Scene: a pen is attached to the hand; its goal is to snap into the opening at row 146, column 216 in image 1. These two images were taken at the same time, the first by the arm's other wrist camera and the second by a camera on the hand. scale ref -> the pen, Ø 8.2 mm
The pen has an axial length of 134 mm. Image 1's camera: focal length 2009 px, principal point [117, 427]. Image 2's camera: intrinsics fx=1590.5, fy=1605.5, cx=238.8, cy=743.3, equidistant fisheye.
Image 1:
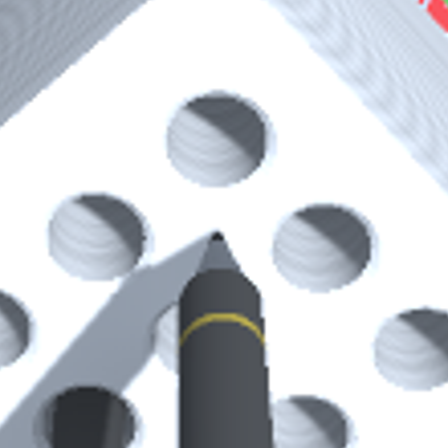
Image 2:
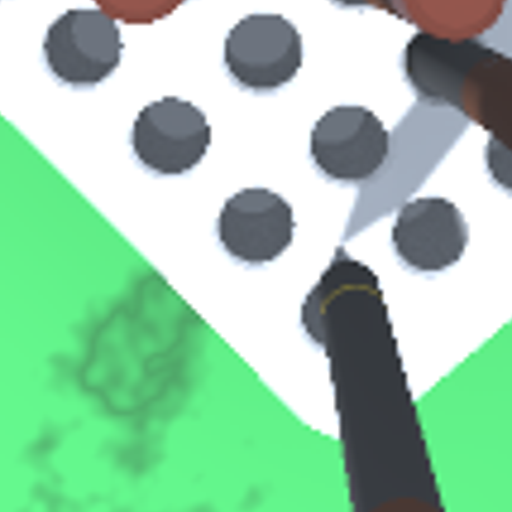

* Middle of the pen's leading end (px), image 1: [217, 233]
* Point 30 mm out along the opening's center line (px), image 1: [220, 294]
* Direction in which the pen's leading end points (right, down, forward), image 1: [0.03, -0.48, 0.88]
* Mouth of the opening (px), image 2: [339, 315]
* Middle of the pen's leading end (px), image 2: [338, 249]
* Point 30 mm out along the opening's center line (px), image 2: [356, 372]
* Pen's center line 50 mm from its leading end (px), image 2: [369, 383]
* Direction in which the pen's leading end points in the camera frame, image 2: [-0.01, -0.56, 0.83]
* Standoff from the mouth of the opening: 1.1 mm
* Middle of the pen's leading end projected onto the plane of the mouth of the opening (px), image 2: [338, 247]
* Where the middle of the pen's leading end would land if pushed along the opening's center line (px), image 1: [217, 228]

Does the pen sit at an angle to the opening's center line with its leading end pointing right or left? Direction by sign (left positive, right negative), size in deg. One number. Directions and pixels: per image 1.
0

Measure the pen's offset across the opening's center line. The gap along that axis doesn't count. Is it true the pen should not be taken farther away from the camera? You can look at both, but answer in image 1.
Yes

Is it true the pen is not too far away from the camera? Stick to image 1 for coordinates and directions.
No

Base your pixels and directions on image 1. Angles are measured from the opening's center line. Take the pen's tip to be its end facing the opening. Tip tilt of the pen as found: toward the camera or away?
As found, the tip is tilted 6° away from the camera.

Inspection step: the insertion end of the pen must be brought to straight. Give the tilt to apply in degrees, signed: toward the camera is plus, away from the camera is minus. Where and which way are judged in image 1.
6°
